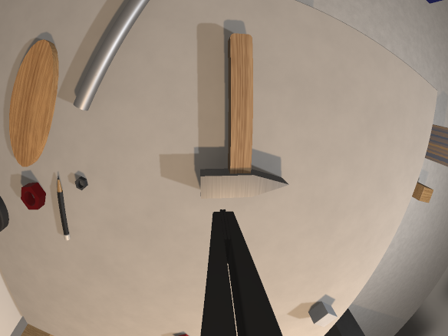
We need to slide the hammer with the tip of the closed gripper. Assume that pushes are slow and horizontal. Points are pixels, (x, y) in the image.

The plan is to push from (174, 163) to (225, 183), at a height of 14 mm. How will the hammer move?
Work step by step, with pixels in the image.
In the image, it goes mostly right.
The center of mass is at (236, 175).
The push's line passes below the center of mass.
Pushing right, below the center of mass, turns it counterclockwise.
Answer: It slides, and turns counterclockwise by about 15° (seen from above).
